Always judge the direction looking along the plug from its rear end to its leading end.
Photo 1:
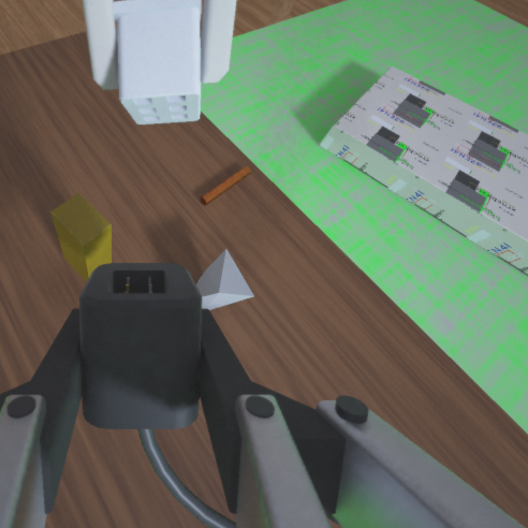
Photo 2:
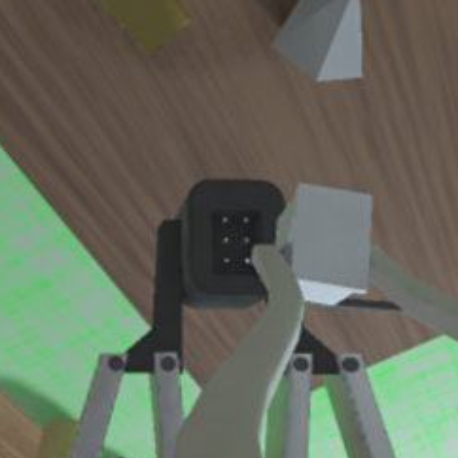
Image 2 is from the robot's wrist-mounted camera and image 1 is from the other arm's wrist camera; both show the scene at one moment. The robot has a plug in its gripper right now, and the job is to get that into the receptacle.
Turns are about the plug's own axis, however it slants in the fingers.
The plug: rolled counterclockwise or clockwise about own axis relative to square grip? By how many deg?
9 degrees clockwise
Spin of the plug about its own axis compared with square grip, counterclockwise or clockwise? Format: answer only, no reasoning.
Clockwise
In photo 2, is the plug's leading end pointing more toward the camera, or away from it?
Away
